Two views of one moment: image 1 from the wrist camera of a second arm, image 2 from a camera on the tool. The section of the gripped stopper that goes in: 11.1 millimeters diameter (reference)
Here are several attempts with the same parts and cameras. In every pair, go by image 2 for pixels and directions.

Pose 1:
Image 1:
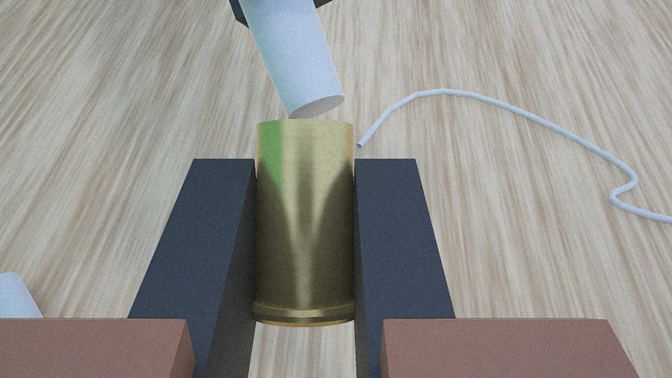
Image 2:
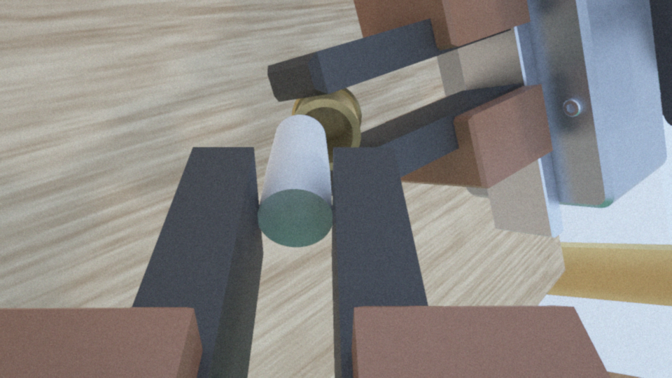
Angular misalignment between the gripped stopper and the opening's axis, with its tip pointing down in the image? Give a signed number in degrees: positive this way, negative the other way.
-21

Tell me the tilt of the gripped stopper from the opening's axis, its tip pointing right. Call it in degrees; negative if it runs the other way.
-1

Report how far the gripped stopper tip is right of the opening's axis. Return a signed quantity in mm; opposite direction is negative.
-4.6

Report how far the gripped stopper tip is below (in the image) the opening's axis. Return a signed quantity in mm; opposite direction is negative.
-0.3
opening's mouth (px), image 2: (324, 135)
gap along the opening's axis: 3.5 mm

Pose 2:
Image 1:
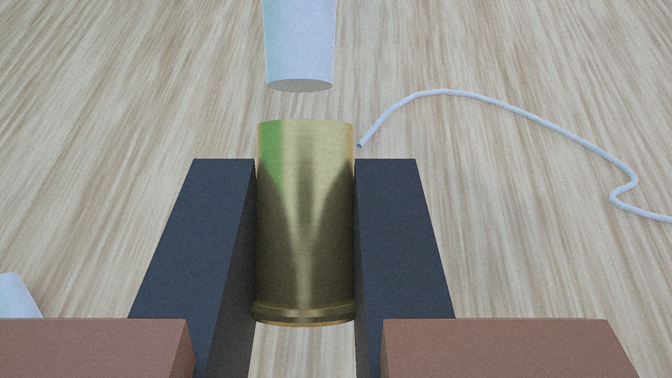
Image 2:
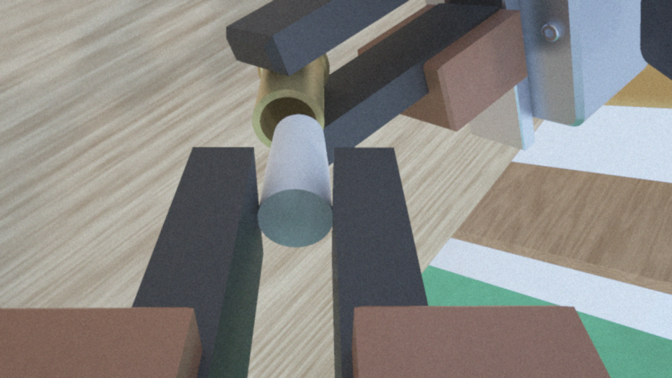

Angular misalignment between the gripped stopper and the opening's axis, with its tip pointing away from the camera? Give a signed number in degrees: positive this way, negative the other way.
0

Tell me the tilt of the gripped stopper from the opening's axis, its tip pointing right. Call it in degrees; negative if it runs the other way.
-1

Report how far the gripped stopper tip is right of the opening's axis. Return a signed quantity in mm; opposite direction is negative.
+2.4

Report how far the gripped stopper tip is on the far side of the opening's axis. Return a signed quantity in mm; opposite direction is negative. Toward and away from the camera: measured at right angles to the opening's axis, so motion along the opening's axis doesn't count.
-0.3
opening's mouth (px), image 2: (288, 122)
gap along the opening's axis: 5.7 mm

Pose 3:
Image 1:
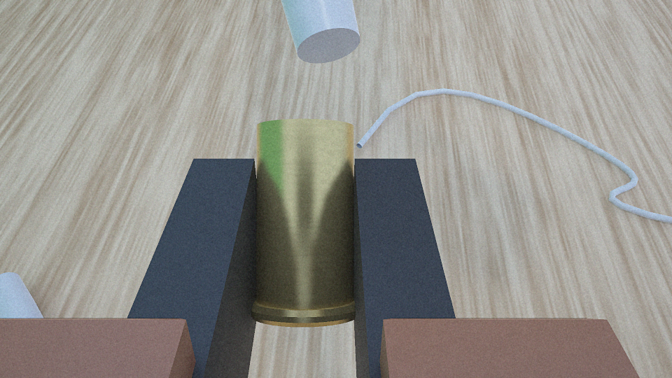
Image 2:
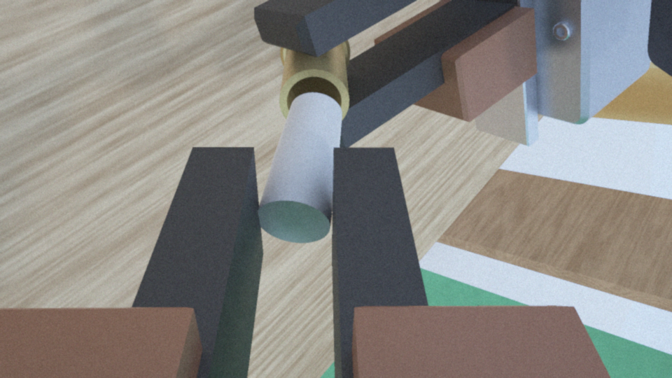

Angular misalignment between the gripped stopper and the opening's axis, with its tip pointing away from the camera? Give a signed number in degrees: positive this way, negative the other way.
-16

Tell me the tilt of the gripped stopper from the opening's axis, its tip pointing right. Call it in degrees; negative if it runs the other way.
+8

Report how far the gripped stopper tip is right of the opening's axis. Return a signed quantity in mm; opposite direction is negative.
+0.4

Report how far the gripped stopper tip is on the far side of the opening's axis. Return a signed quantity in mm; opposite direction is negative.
-3.9
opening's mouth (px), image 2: (314, 102)
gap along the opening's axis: 11.7 mm

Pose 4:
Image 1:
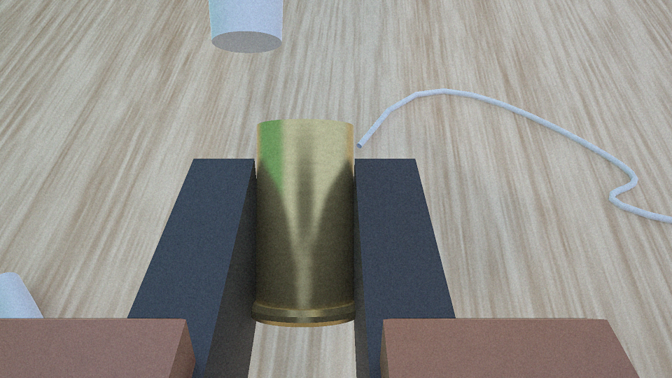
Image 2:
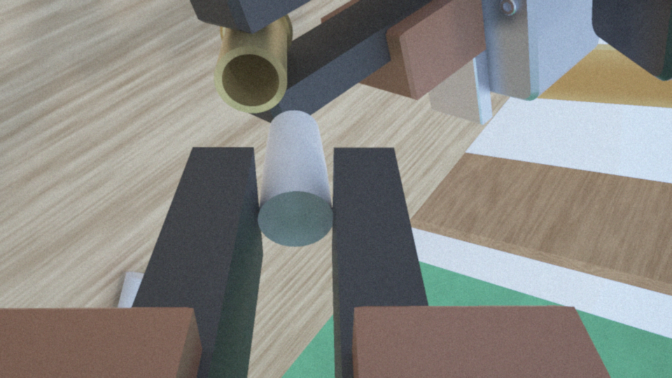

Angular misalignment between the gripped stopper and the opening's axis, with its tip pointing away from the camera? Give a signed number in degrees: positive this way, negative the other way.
-2

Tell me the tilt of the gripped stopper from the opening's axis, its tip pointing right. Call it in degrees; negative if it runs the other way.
0

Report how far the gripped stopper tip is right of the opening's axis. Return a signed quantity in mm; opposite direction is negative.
+8.9

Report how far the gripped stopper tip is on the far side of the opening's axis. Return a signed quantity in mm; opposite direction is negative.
+4.9
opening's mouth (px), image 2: (250, 81)
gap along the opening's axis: 10.8 mm

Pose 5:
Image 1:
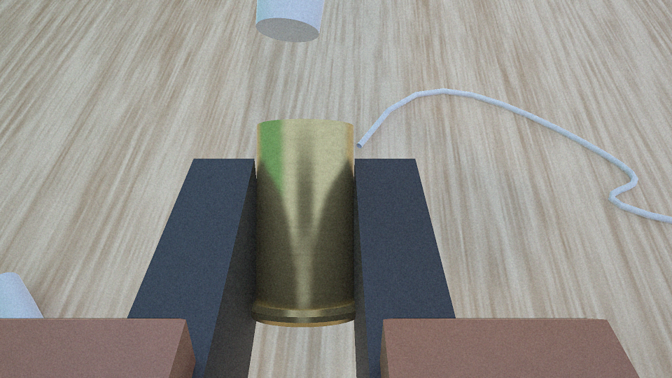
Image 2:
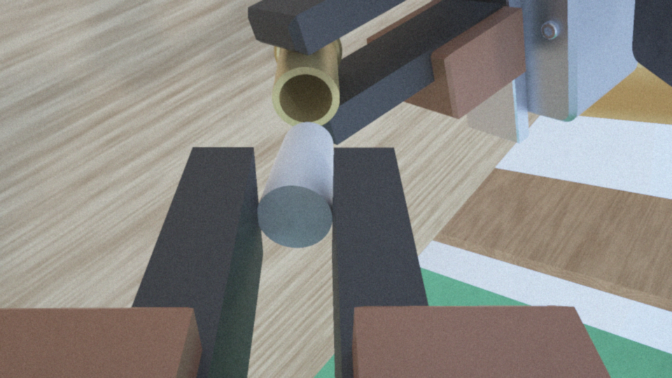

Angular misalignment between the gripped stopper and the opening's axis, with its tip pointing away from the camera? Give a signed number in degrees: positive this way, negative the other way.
+4

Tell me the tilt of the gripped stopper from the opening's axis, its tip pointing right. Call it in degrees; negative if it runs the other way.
+4

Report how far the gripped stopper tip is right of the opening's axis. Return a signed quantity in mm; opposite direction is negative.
+1.0

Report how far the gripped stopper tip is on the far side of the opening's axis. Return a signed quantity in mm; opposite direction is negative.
+2.6
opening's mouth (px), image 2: (305, 99)
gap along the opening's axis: 14.6 mm

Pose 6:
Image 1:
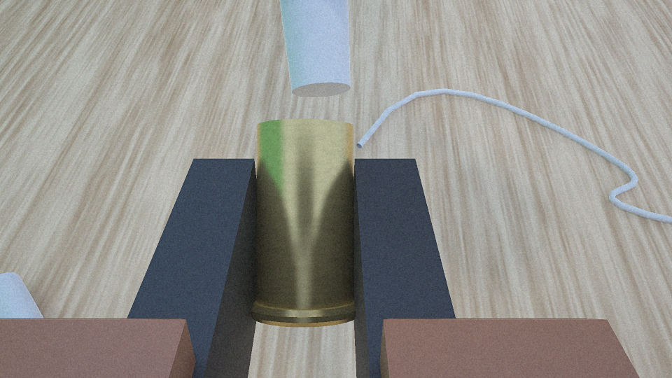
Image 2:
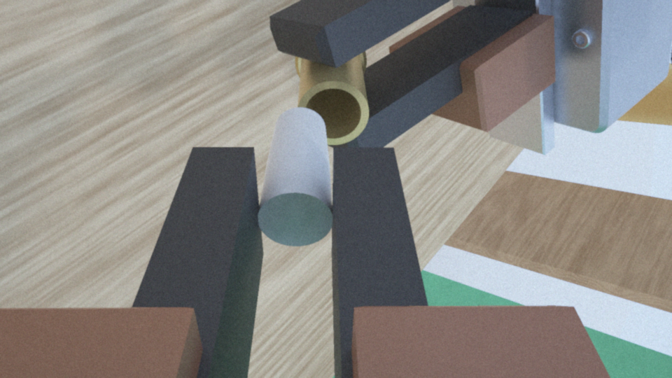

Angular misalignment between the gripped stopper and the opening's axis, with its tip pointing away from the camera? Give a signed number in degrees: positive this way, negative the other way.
-5

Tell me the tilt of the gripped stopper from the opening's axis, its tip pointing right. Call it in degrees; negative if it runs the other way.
0

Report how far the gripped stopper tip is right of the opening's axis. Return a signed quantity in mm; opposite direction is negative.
-6.4

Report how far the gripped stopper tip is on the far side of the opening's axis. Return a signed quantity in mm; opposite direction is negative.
-0.4
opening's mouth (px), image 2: (333, 114)
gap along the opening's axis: 6.8 mm
